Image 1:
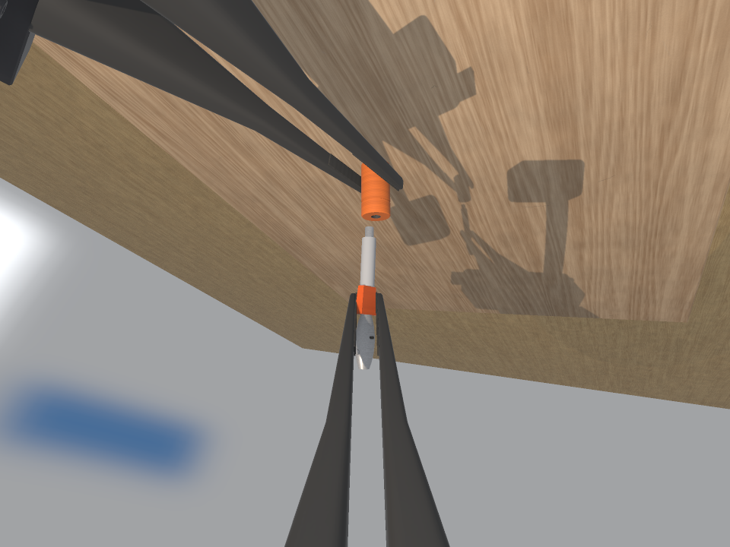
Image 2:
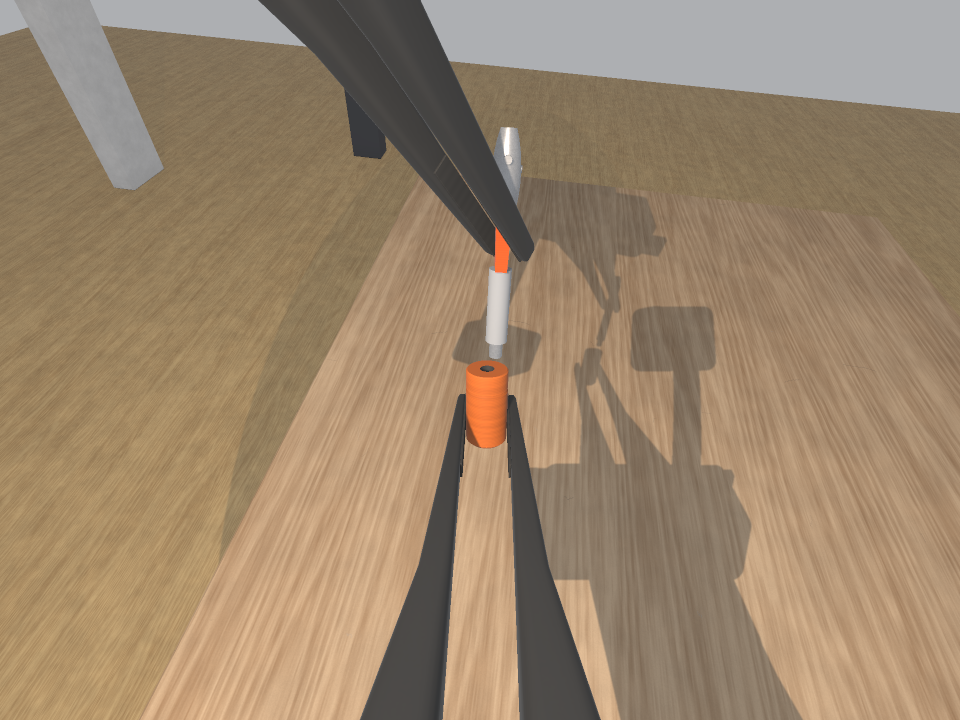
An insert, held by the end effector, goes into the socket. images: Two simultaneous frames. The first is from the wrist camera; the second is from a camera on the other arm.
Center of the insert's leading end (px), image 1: (369, 227)
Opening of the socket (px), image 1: (375, 216)
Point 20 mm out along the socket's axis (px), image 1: (376, 263)
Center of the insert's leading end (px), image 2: (495, 356)
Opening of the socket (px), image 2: (487, 368)
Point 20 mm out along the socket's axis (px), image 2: (488, 301)
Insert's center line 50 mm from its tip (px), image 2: (506, 164)
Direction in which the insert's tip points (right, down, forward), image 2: [-0.04, 0.90, 0.44]
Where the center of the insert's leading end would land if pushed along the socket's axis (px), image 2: (494, 371)
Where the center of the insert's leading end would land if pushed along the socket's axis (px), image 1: (369, 216)
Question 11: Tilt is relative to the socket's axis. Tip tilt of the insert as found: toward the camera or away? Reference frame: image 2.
As found, the tip is tilted 2° away from the camera.
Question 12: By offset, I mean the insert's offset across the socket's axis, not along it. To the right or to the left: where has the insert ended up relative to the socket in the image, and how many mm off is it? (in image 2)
To the right, 2.2 mm
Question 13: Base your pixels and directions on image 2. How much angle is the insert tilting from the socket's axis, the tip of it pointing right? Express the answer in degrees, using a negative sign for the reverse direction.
-2
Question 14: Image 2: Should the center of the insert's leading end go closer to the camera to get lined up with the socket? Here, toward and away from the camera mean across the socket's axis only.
No
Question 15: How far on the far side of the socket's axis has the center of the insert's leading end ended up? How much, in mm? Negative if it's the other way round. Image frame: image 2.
-1.6
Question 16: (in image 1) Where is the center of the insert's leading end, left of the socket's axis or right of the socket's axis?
Left
